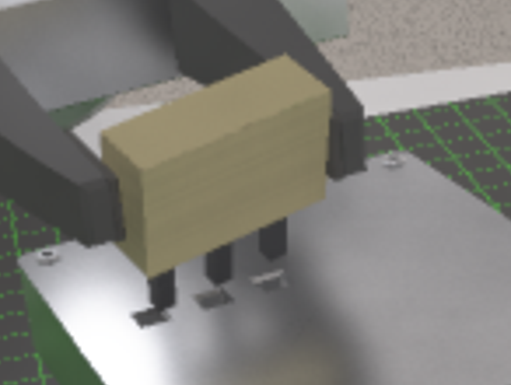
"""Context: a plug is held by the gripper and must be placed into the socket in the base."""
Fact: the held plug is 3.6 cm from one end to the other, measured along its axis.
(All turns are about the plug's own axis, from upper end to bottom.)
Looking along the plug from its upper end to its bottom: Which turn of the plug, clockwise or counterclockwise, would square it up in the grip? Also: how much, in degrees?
Clockwise, 10.4°
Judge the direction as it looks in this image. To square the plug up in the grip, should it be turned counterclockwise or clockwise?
Clockwise
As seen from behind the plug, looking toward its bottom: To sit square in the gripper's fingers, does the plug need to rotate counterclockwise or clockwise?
Clockwise
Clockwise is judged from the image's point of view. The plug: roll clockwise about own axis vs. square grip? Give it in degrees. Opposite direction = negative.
-10.4
